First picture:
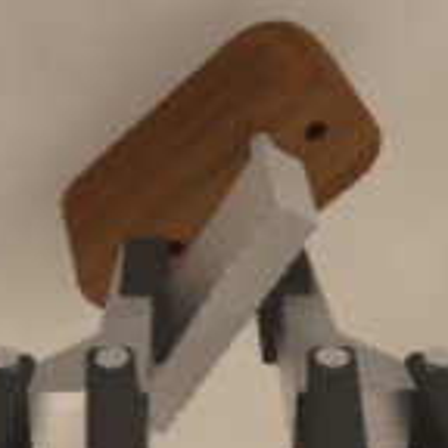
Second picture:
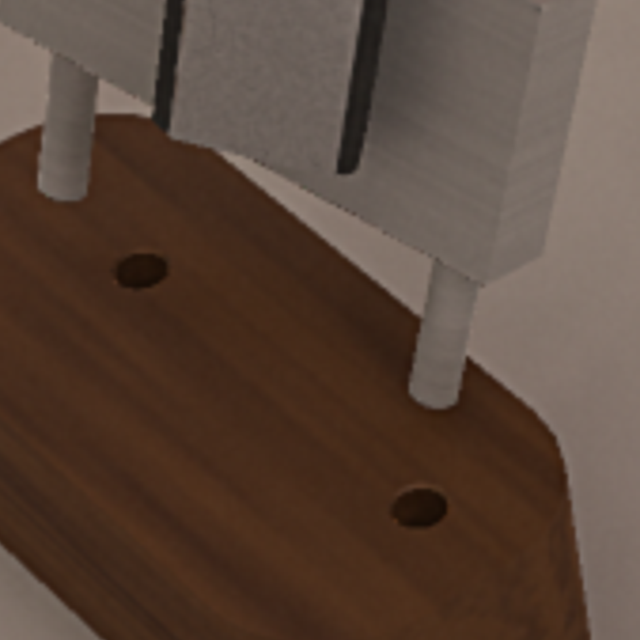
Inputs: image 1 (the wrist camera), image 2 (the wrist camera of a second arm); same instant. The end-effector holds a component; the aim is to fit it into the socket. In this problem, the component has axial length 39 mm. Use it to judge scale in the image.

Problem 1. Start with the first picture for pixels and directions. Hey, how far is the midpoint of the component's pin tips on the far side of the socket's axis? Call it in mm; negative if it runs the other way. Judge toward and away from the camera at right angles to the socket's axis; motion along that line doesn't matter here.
0
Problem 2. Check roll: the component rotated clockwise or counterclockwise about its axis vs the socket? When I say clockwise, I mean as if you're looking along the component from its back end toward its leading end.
counterclockwise
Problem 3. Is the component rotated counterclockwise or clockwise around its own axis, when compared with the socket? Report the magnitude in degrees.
16.4° counterclockwise
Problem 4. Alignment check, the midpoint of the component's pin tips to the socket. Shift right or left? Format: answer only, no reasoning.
right
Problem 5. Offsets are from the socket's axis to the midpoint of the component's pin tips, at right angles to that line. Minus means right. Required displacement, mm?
-8 mm
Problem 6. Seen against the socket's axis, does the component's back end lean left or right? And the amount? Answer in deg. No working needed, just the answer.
7.8° left
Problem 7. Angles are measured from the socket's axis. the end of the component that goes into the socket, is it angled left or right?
right
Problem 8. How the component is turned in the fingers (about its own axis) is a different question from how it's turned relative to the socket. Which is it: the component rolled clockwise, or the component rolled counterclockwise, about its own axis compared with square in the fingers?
clockwise
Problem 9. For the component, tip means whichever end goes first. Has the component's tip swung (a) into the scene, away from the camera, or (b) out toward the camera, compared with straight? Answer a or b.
a
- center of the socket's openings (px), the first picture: [242, 192]
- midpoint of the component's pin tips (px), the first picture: [209, 218]
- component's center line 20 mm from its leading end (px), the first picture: [212, 269]
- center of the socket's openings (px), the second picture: [276, 383]
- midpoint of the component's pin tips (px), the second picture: [244, 296]
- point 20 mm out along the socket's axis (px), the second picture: [231, 197]
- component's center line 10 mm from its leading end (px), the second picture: [260, 190]
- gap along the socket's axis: 3 mm
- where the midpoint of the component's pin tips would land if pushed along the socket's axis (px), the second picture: [250, 321]
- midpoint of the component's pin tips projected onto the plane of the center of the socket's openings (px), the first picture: [205, 209]
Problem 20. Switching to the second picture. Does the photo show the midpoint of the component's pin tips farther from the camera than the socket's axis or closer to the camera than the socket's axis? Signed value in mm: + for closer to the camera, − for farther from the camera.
-8
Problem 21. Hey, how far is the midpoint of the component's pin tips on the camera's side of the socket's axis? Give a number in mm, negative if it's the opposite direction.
-8
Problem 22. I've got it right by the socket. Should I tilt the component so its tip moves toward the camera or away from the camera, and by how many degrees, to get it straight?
Tip away from the camera, 9.5°
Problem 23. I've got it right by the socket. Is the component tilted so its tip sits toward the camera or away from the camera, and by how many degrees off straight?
Tip toward the camera, 9.5°
